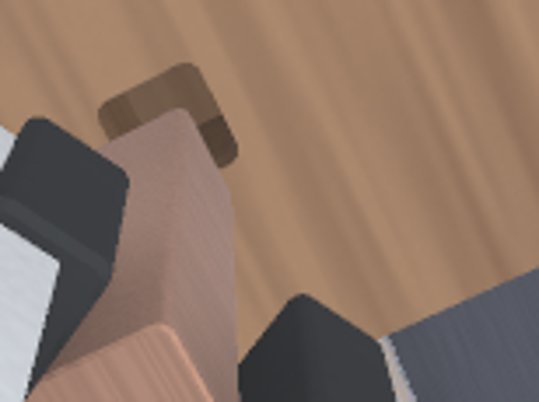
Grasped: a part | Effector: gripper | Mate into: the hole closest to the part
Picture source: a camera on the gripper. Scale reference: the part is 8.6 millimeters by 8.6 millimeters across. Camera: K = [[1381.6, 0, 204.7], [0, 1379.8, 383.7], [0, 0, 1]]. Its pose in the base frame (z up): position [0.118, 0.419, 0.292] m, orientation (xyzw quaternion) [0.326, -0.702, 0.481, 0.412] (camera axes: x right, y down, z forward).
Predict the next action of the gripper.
It's lined up and straight, so guide it straight in.
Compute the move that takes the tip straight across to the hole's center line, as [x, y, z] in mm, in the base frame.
[0.0, 0.0, 0.3]
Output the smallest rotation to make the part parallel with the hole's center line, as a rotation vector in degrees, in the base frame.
[0, 0, 0]
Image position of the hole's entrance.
[168, 133]
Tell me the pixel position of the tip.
[160, 178]
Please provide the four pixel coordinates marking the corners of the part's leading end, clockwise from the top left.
[83, 153], [184, 103], [235, 201], [137, 249]
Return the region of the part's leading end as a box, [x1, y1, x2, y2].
[83, 103, 235, 249]
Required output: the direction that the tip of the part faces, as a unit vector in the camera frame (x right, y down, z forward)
[0.01, -0.43, 0.90]
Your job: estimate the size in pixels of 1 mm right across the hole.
11.8
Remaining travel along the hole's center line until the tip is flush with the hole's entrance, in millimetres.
Can't tell exactly when looking along the axis: roughly 2 to 15 mm. A look from the side would settle it.
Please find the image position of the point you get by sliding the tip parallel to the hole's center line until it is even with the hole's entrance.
[165, 134]
